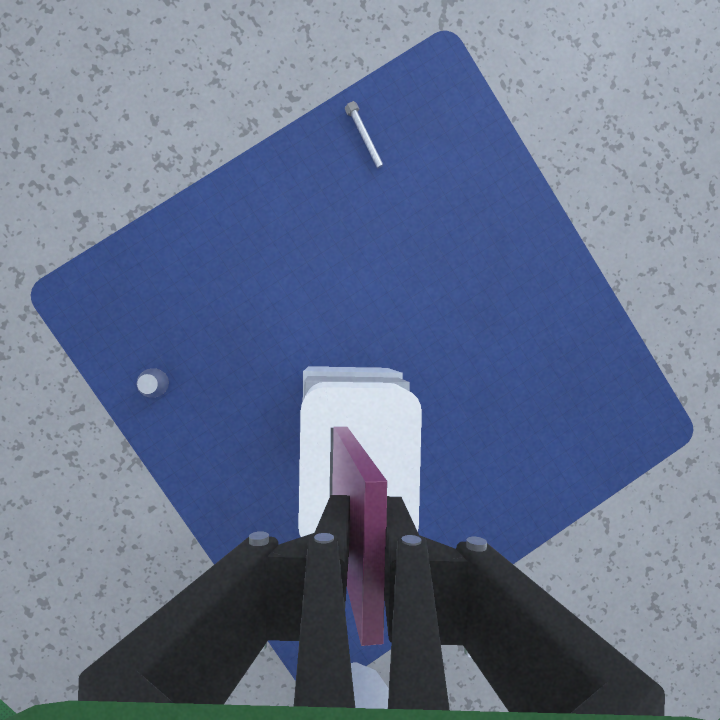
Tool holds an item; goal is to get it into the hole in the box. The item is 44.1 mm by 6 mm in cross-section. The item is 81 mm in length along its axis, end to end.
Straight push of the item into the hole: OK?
No. Swing the item's tail end 5.2° left, pivoting on its tip. Move the item 0.007 m down in the image. Then guide it straight in.
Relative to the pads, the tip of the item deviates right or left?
left
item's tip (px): [339, 475]
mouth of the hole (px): [337, 471]
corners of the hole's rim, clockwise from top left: [330, 427], [345, 427], [343, 515], [328, 515]
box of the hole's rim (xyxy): [328, 427, 345, 515]
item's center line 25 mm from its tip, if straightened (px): [340, 494]
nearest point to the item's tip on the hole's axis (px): [338, 492]
